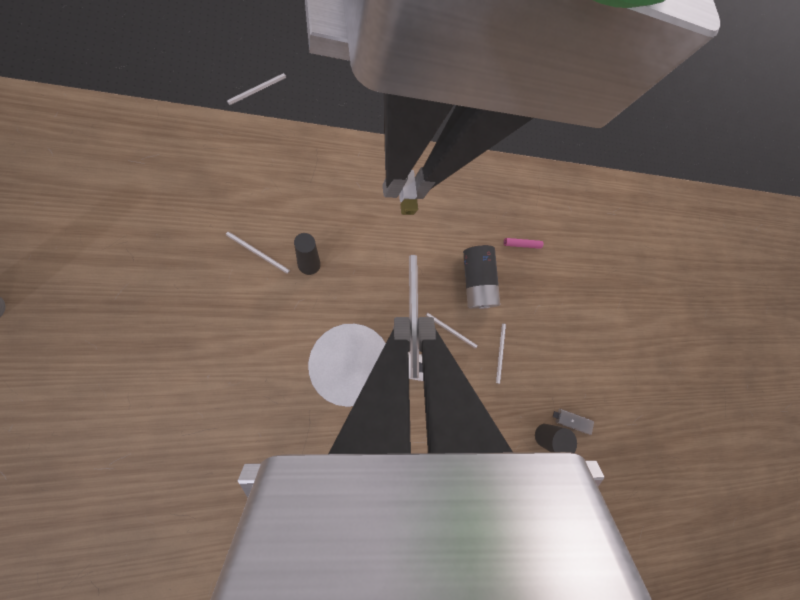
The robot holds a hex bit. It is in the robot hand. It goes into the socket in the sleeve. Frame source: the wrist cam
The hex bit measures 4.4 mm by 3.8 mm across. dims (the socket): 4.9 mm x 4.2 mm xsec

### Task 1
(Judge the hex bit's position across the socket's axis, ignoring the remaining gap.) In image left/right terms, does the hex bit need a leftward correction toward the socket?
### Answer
No

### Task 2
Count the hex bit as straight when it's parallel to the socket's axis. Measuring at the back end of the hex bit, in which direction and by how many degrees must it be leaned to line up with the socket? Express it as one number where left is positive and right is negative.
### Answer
-5°

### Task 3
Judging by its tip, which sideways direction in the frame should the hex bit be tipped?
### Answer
Left

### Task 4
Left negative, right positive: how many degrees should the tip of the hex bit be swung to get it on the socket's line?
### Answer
-5°
